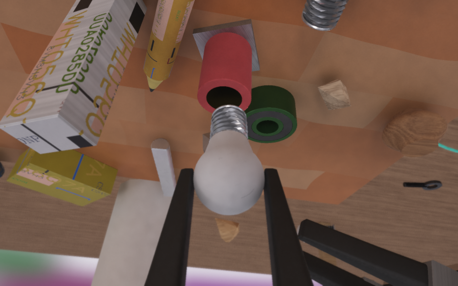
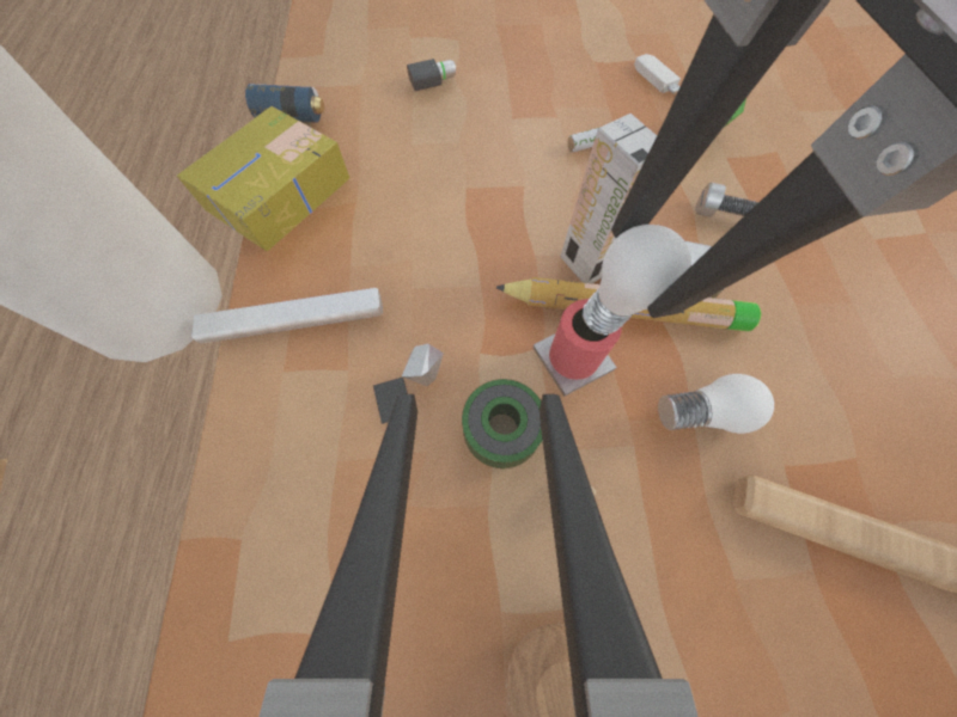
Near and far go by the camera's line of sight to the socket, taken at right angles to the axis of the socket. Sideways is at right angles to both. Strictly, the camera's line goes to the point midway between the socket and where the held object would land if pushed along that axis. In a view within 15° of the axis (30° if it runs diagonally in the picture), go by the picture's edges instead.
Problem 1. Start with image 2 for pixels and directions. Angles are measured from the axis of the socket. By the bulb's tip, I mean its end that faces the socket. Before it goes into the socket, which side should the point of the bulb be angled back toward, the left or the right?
It should be angled back toward the right.
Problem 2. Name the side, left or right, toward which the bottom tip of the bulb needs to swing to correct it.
right
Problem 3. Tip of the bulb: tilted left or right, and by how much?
Left by 8°
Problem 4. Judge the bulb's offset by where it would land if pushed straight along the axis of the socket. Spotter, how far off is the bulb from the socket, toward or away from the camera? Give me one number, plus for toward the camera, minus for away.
+2 mm
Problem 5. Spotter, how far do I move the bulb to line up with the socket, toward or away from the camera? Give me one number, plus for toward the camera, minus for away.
-2 mm
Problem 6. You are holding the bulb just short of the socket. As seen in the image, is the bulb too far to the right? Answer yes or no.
Yes
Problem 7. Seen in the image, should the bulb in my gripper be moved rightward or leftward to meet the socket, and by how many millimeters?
Leftward, 2 mm
